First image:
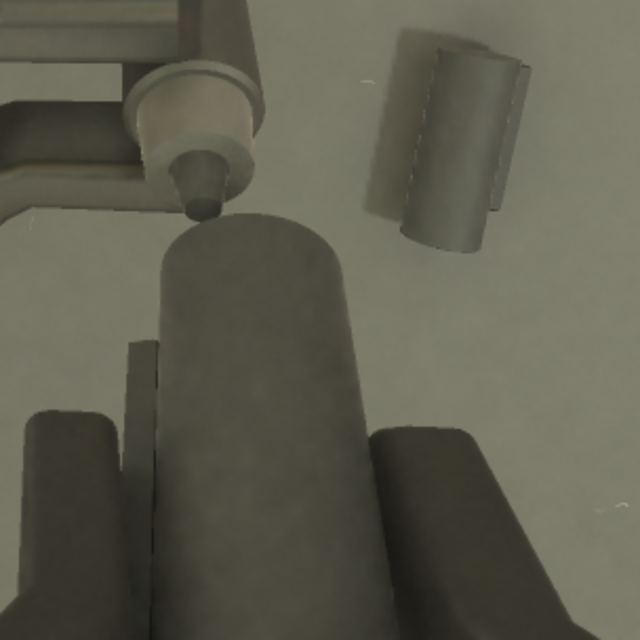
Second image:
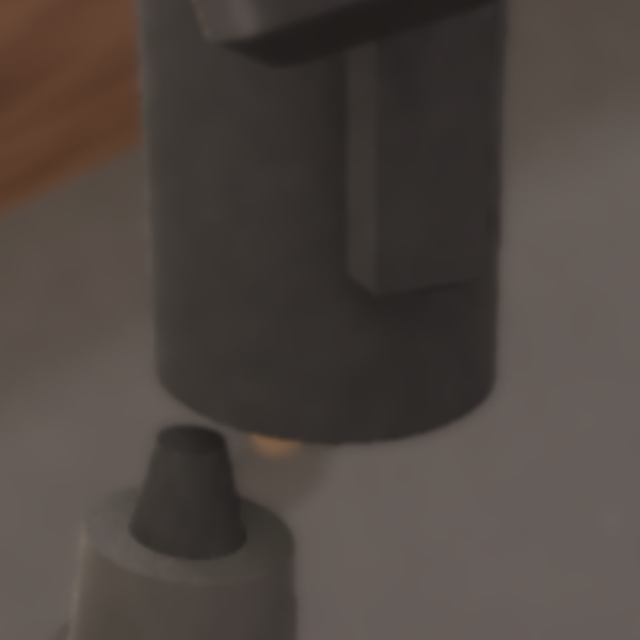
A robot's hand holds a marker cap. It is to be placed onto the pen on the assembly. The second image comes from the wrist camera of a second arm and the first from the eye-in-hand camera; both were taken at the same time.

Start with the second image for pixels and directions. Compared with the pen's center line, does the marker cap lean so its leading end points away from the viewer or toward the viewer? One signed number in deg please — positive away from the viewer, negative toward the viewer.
4
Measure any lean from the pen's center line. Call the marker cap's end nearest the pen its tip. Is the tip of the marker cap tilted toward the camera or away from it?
away
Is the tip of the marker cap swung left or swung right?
It's swung right.
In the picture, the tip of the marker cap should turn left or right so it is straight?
left
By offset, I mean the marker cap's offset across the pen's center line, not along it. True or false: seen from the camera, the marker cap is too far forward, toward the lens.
False
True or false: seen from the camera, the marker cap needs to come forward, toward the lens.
True
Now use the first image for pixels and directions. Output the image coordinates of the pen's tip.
(202, 209)
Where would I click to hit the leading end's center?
(249, 275)
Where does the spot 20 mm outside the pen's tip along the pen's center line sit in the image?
(222, 408)
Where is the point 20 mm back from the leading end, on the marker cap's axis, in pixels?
(261, 468)
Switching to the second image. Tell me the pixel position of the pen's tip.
(191, 438)
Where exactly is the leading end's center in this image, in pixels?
(318, 367)
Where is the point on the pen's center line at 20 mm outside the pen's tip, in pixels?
(210, 22)
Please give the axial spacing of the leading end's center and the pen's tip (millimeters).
2
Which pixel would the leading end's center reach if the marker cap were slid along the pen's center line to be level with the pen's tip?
(316, 404)
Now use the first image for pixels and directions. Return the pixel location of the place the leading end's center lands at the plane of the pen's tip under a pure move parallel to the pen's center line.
(247, 258)
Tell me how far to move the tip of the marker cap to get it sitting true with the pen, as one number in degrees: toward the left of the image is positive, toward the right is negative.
3°
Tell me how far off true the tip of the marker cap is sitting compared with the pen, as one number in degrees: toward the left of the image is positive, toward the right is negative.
-3°
